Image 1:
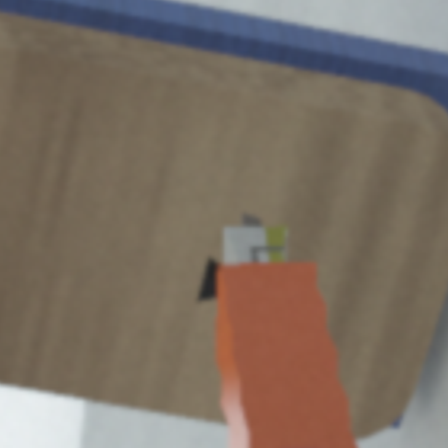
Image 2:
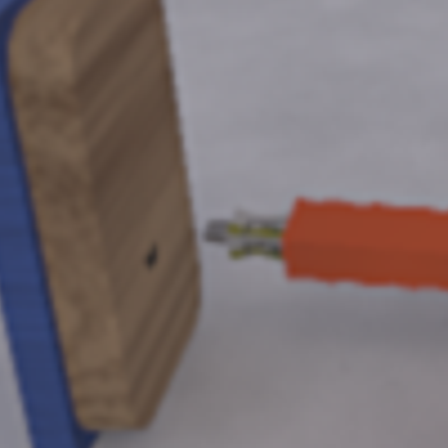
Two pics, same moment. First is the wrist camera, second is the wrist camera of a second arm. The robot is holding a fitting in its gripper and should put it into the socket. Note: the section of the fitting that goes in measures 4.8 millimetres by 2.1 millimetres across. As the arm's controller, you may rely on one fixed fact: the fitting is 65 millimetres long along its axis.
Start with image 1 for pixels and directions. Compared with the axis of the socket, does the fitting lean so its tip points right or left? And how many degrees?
left, 1°

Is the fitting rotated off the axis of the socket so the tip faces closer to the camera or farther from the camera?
closer

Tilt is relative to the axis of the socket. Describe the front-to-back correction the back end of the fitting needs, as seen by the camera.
Leaning toward the camera

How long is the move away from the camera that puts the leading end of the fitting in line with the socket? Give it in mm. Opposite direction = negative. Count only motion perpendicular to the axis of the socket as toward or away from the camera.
10

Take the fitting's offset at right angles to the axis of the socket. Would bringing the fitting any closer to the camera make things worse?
Yes

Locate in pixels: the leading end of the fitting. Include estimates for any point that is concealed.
[250, 229]

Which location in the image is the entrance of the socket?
[215, 281]

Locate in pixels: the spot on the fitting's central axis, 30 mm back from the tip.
[280, 396]

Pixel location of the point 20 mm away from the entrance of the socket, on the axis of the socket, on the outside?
[225, 378]

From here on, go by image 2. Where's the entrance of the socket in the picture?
[151, 258]

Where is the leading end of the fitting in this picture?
[206, 231]

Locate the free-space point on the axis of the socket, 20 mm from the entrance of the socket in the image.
[266, 260]

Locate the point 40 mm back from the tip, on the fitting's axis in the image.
[425, 248]

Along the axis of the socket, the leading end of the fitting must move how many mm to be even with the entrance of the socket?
6 mm

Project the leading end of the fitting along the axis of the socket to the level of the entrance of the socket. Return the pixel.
[170, 231]

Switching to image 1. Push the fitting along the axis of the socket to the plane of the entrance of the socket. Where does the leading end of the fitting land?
[246, 202]
